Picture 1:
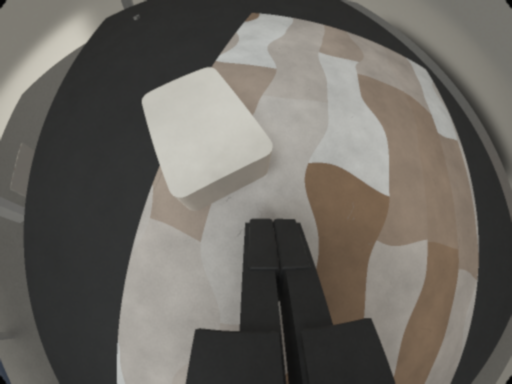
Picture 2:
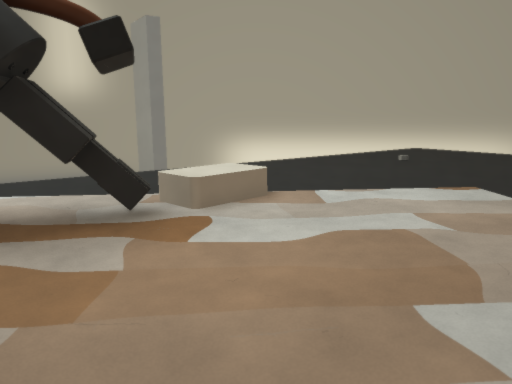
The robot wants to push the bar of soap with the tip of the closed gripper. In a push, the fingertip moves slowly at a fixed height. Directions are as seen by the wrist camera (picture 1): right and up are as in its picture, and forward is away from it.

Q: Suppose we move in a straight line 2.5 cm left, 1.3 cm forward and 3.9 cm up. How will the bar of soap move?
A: It slides along with almost no turn.
